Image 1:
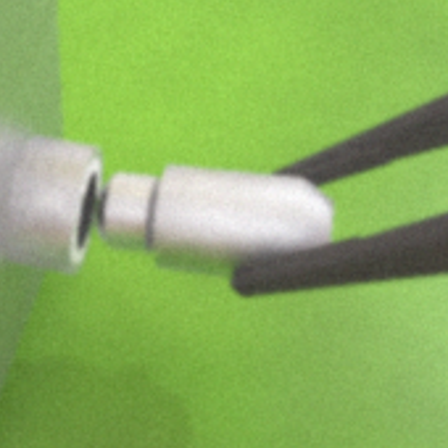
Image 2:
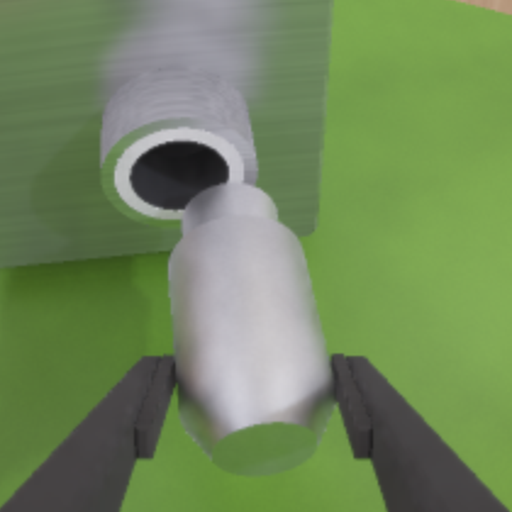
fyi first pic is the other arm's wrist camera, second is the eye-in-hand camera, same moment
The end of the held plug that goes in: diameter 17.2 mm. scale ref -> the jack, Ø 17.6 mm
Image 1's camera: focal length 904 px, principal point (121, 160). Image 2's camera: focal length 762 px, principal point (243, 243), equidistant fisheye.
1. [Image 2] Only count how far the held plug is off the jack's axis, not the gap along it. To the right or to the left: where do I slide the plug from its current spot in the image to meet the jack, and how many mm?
To the left, 8 mm
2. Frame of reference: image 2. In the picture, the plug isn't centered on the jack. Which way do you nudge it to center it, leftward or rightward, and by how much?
Leftward, 8 mm
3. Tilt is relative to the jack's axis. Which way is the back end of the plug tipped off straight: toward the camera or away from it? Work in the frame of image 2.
The back end is tipped toward the camera.
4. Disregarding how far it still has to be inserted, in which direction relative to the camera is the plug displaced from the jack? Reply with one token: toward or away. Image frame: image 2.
away
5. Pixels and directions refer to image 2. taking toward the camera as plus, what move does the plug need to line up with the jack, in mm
+8 mm
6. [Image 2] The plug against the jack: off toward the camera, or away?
away
